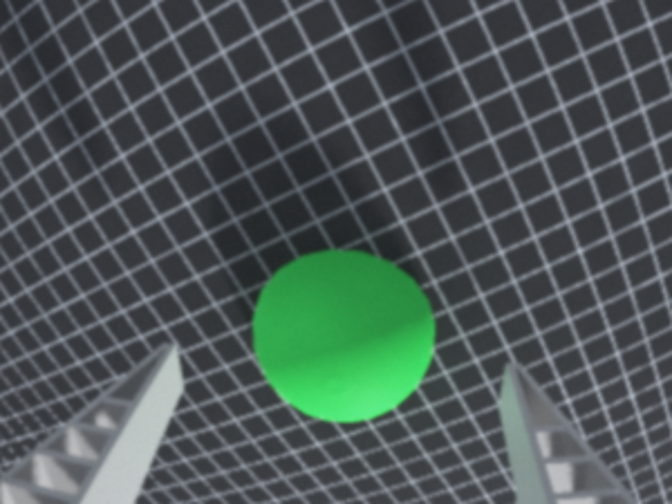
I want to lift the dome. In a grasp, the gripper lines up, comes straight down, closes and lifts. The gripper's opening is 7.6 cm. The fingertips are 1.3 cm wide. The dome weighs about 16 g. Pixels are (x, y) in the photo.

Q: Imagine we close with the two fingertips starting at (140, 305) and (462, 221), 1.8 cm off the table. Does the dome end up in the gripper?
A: No
